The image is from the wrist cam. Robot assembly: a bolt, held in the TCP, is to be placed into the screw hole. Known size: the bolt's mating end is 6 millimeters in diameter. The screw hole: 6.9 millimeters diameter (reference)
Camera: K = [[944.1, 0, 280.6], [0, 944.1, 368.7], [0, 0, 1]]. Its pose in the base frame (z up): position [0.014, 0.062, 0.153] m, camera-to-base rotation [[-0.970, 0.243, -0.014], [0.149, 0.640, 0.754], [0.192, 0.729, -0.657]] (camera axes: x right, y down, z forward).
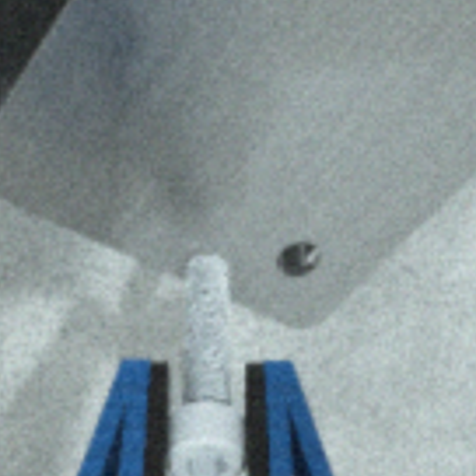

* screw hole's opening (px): (298, 259)
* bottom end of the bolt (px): (208, 269)
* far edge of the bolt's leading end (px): (212, 285)
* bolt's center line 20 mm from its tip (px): (207, 375)
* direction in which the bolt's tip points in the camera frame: [-0.05, -0.73, 0.68]
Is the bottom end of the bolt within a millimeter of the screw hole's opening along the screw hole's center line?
no
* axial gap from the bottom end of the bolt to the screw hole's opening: 8 mm
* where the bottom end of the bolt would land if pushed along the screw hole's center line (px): (200, 234)
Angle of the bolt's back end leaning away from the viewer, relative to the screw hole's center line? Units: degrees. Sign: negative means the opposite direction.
-2.4
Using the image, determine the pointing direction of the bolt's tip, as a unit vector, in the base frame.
[-0.14, 0.04, -0.99]
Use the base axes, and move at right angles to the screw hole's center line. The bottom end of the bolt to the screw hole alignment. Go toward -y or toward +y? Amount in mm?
9 mm +y
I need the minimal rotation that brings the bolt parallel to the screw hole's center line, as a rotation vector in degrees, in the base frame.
[-2, -8, 0]
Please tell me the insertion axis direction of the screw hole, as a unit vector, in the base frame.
[0.00, 0.00, -1.00]
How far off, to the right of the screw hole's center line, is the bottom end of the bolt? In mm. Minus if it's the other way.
-13
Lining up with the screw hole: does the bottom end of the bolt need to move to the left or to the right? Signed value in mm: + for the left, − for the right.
-13
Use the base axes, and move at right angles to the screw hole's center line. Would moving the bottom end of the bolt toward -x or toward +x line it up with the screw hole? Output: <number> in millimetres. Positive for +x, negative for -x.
-13
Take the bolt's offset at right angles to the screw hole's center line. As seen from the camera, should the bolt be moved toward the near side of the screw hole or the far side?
far
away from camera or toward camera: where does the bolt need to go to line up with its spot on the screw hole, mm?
away from camera, 10 mm
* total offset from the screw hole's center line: 16 mm
